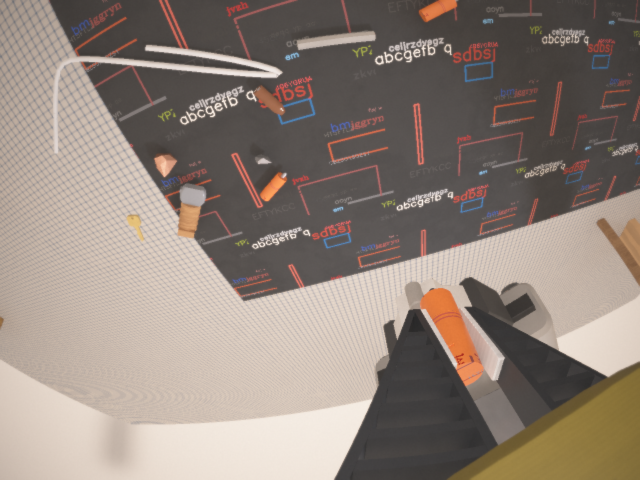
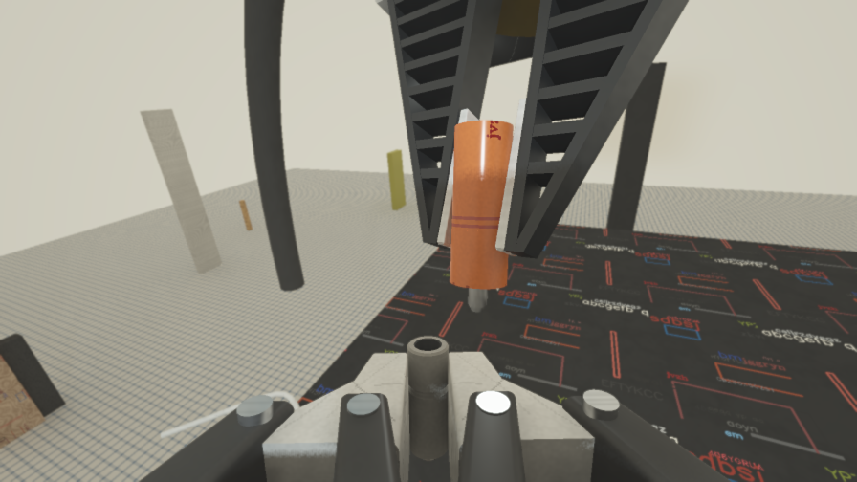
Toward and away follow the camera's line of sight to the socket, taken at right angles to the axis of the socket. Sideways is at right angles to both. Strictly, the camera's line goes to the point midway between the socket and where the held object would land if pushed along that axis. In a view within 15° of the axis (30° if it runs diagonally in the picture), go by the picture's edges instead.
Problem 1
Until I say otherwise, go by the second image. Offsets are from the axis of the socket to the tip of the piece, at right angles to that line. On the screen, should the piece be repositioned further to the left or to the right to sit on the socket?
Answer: It should be repositioned further to the left.
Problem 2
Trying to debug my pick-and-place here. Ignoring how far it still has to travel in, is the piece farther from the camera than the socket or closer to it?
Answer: Farther
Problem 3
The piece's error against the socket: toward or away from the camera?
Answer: Away
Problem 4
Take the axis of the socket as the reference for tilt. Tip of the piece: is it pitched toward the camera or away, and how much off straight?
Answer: Toward, 4°
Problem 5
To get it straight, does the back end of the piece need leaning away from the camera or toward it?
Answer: Toward the camera
